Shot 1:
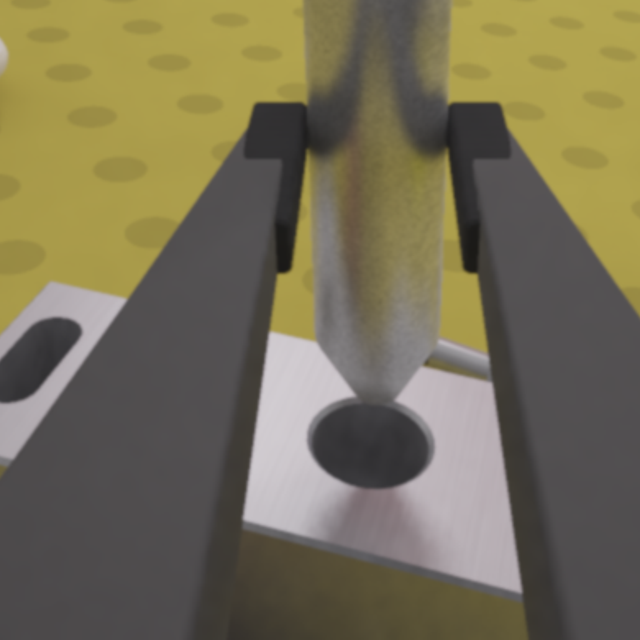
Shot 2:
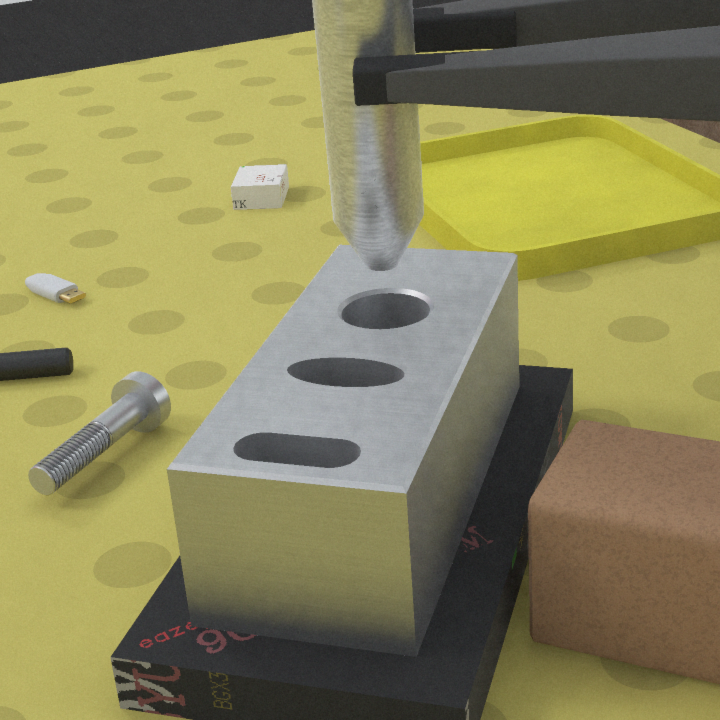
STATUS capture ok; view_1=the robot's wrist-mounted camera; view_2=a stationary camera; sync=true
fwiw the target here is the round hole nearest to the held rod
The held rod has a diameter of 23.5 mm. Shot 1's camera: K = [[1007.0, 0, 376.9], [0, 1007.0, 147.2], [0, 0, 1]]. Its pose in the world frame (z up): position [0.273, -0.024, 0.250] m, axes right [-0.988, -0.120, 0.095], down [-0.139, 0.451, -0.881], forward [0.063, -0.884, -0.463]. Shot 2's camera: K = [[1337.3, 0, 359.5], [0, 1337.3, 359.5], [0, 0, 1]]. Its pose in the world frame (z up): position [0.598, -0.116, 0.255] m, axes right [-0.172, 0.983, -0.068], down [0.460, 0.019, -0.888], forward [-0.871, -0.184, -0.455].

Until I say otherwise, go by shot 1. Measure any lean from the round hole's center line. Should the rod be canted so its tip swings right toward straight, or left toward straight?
Left
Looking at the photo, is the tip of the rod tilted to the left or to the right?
To the right.
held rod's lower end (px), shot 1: (377, 389)
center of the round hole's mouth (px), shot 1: (371, 439)
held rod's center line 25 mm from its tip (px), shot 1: (377, 283)
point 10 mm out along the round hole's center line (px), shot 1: (375, 401)
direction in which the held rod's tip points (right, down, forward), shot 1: [0.00, 0.89, 0.46]
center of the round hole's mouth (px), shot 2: (385, 307)
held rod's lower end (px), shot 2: (382, 262)
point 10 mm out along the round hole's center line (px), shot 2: (383, 273)
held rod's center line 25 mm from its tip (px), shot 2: (375, 175)
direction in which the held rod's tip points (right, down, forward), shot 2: [0.07, 0.84, 0.54]
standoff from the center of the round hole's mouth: 13.2 mm
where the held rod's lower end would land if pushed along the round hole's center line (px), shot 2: (385, 307)
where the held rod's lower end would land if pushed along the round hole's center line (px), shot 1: (371, 439)
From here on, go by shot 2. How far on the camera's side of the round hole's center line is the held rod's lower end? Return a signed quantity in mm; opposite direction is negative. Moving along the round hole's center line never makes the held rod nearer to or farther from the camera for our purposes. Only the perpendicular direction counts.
0.0
